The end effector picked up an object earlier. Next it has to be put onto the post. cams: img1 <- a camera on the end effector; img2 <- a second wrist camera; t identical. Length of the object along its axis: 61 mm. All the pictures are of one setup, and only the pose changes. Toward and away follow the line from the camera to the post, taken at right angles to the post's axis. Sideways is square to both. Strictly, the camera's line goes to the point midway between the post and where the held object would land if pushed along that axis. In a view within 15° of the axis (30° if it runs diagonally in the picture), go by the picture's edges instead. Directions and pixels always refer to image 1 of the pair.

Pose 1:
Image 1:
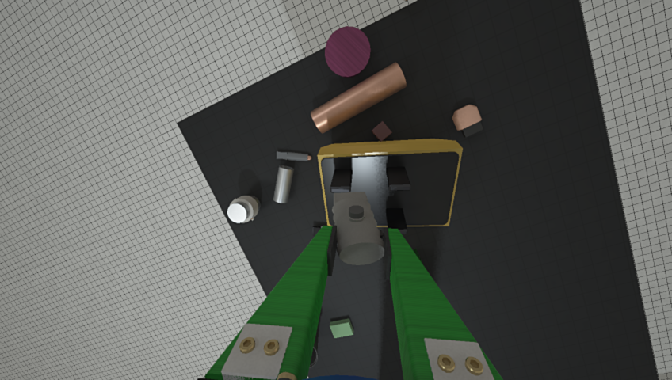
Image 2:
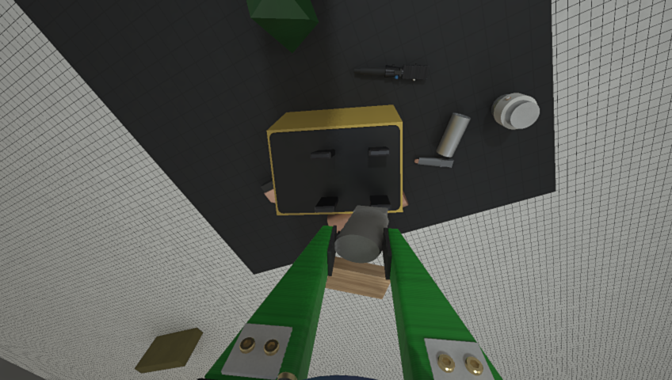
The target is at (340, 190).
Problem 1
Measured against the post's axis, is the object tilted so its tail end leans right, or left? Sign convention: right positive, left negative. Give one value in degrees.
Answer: 10

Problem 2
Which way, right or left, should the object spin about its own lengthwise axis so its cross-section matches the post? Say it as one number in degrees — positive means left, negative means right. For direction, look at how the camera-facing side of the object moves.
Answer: 4

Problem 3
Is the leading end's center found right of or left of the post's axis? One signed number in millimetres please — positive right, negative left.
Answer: 8.3

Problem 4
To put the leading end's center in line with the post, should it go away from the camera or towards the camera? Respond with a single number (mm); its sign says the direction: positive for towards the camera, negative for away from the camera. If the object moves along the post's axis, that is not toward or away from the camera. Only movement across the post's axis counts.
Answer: -1.8

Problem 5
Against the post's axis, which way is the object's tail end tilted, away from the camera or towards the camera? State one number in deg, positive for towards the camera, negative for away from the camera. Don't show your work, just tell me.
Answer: 3

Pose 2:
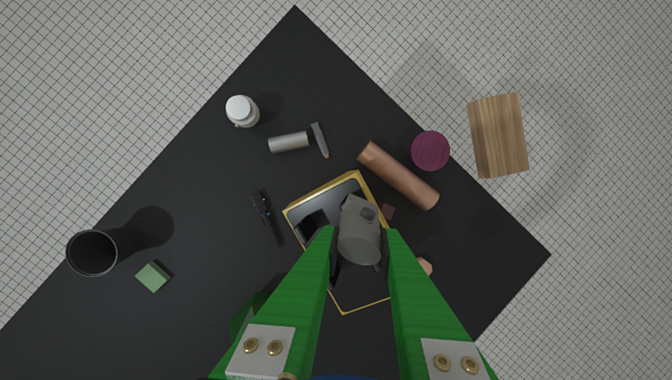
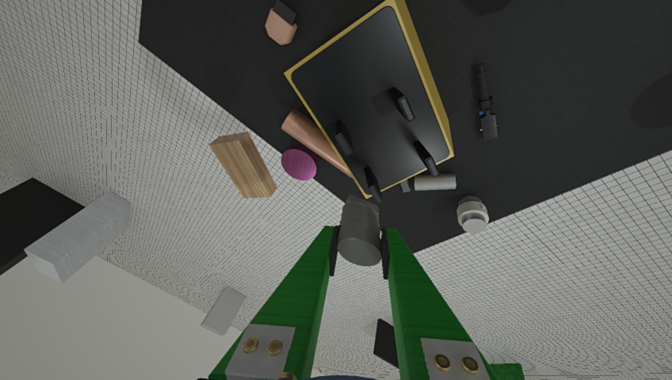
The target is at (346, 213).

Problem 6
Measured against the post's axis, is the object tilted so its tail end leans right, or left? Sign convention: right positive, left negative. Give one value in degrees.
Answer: 9

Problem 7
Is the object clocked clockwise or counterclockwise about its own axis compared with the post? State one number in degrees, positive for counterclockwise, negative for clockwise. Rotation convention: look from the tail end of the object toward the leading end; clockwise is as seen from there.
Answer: 37

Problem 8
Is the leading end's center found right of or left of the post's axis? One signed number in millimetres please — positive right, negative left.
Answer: 7.9

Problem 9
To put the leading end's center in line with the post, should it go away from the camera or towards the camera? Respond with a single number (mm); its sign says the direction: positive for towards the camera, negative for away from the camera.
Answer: -12.7

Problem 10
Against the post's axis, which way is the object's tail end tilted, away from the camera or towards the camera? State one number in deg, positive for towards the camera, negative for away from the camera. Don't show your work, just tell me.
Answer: -7

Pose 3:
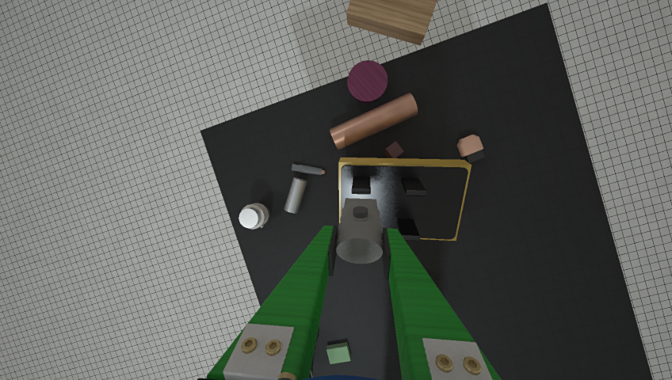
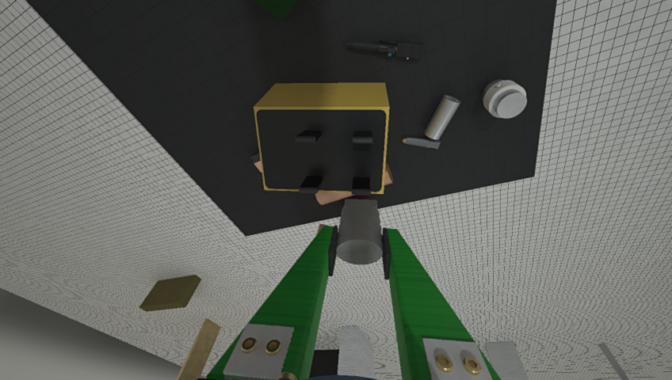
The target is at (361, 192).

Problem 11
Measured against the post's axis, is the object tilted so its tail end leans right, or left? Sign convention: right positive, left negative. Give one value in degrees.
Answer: 0

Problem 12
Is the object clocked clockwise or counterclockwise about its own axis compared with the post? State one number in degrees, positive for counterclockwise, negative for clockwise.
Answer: 0

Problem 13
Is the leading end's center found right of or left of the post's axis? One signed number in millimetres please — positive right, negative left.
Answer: 0.0

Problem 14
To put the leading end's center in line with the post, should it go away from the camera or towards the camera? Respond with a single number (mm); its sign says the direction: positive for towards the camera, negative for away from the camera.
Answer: 0.0

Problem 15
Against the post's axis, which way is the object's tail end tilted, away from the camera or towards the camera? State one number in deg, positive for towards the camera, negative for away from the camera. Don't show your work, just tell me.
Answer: 0

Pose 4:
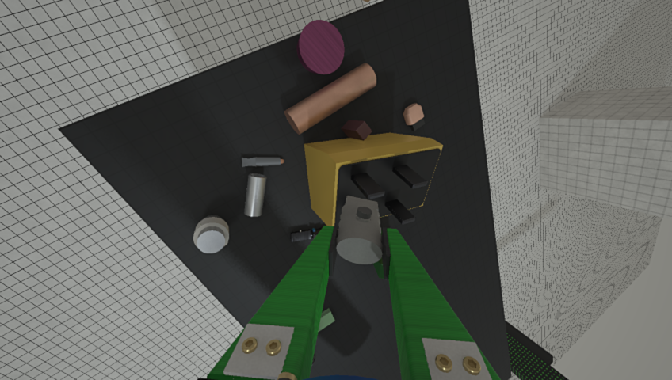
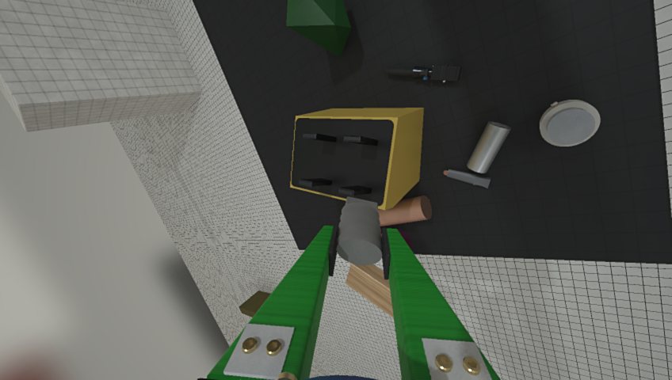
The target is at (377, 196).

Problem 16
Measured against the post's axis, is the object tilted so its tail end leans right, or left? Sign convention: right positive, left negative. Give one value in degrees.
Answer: -15

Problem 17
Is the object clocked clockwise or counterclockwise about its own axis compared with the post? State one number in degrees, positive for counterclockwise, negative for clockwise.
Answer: -10

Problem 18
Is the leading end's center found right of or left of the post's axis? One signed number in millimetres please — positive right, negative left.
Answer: -16.0

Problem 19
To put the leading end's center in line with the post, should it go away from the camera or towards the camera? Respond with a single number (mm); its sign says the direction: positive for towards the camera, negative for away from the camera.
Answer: -20.3

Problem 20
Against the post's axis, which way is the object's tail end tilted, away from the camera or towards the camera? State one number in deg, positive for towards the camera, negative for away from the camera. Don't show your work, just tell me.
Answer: 30

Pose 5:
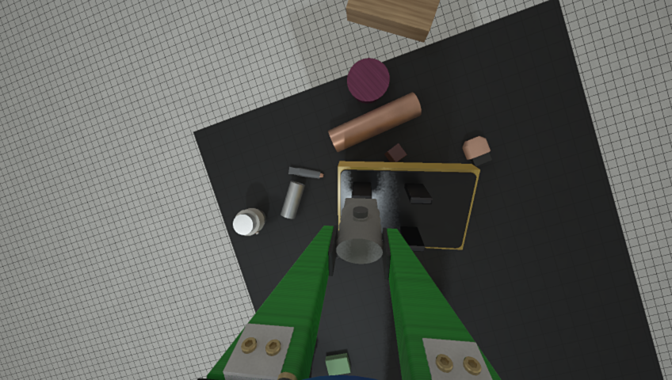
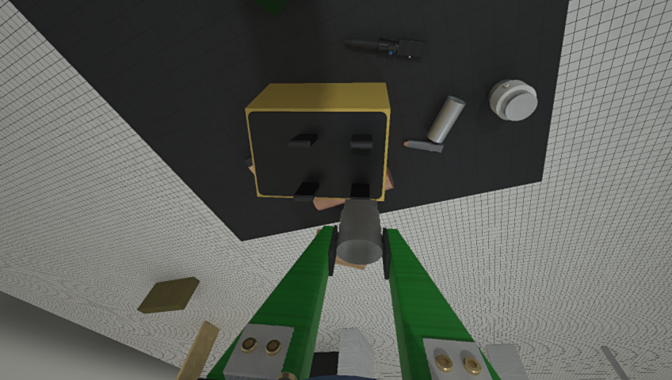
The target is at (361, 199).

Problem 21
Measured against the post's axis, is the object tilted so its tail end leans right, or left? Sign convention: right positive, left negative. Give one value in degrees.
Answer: 0

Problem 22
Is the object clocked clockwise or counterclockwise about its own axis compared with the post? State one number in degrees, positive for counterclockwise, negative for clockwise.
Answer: 0

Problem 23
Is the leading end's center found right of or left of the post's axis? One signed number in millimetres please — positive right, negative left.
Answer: -0.7

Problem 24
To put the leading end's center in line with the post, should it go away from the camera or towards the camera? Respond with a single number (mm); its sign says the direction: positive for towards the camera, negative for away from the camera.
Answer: 0.2

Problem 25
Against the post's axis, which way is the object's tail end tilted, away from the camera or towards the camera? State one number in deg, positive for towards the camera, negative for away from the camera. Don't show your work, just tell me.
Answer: 0
